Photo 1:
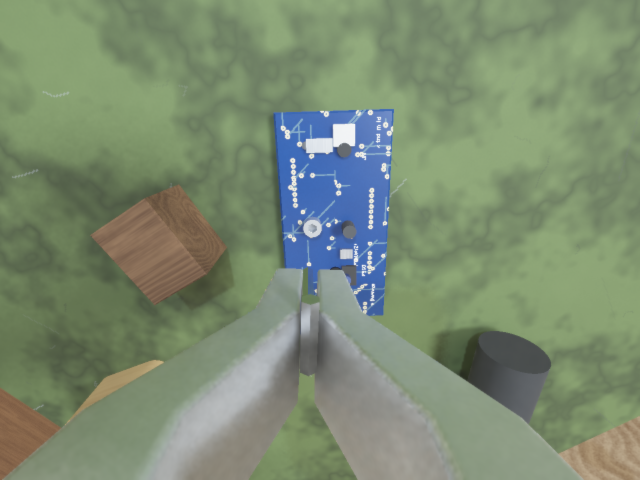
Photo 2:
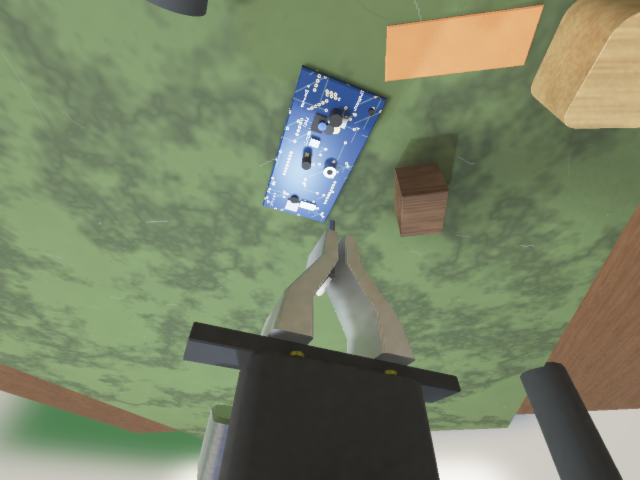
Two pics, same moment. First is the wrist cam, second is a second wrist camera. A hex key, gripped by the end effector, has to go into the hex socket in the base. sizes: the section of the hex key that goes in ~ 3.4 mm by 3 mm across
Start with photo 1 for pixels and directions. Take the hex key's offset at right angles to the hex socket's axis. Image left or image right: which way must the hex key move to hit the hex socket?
Image right
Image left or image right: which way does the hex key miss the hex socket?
Image left
